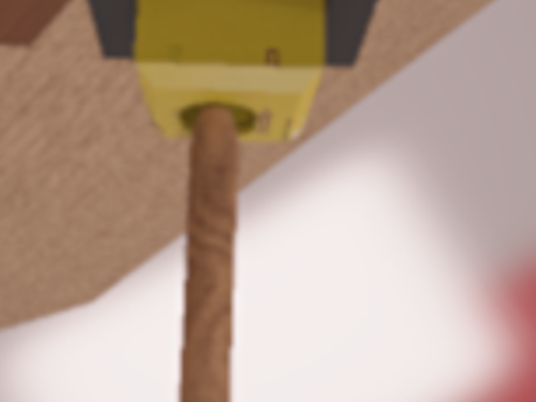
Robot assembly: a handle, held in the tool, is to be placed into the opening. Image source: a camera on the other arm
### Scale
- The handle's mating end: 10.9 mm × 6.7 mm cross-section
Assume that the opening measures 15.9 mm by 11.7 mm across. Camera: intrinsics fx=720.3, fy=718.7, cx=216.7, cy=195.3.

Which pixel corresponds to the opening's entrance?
(217, 120)

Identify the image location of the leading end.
(216, 115)

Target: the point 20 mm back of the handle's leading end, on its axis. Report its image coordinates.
(211, 250)

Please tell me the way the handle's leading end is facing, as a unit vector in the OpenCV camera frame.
[0.04, -0.96, 0.28]

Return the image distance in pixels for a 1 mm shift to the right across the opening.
6.7

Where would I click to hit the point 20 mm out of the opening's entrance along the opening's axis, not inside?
(212, 252)

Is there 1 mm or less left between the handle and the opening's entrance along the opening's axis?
Yes

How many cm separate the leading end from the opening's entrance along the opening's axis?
0.05 cm

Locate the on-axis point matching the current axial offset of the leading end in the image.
(217, 123)

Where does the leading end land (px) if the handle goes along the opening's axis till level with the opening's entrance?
(216, 112)

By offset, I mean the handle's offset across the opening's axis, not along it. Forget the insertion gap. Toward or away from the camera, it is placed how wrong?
Too much toward the camera

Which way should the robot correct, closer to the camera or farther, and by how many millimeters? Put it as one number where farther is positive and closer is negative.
+3.6 mm

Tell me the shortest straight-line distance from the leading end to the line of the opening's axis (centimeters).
0.36 cm
